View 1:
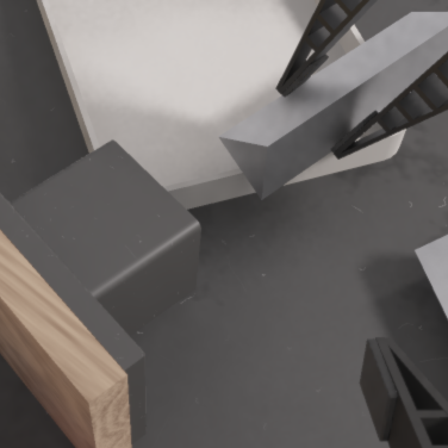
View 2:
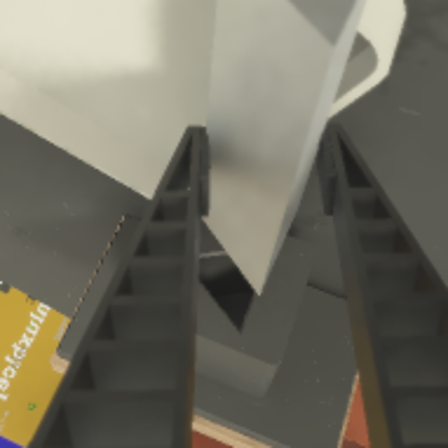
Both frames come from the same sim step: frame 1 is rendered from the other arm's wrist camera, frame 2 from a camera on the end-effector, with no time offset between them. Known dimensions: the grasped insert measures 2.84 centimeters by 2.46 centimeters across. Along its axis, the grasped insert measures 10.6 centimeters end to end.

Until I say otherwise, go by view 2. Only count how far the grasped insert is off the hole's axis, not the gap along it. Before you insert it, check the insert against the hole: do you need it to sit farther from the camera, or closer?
Farther
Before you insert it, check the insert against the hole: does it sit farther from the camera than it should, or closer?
Closer
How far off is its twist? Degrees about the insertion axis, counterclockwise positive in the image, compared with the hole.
-3.7
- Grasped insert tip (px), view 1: (248, 161)
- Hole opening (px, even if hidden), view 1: (154, 216)
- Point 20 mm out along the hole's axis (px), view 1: (197, 187)
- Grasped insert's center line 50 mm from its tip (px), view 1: (345, 96)
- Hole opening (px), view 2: (231, 277)
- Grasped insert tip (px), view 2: (252, 238)
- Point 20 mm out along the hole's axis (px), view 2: (236, 253)
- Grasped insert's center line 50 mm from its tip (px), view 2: (273, 146)
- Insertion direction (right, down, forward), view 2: [-0.08, 0.59, 0.81]
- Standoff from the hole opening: 40 mm
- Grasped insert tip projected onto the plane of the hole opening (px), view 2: (240, 289)
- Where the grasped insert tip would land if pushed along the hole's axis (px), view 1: (161, 219)
